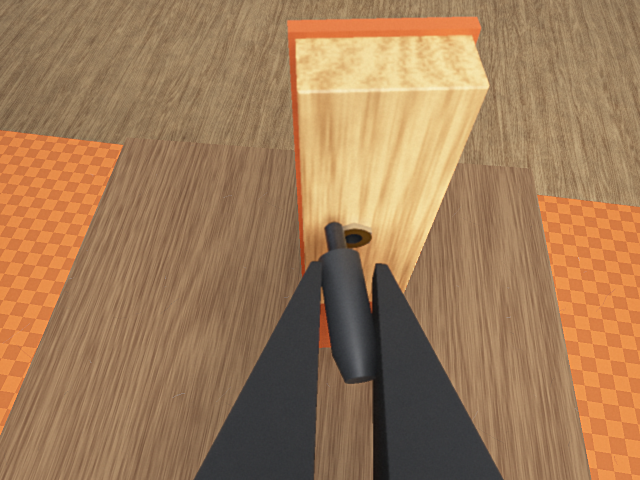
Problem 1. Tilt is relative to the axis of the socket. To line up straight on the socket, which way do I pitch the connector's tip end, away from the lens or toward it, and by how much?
Away from the lens, 2°

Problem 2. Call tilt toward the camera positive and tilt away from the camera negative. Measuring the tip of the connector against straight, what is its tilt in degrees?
+2°

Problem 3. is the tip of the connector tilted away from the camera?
no

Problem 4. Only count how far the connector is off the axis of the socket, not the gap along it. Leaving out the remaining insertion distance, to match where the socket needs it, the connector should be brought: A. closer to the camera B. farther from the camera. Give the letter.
B

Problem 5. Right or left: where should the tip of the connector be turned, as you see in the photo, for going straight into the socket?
right

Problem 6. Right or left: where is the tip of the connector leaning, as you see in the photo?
left

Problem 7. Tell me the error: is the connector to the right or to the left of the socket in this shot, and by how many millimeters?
To the left, 5.7 millimeters

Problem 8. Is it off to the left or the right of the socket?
left

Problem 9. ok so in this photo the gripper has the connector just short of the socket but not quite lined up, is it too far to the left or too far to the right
too far to the left
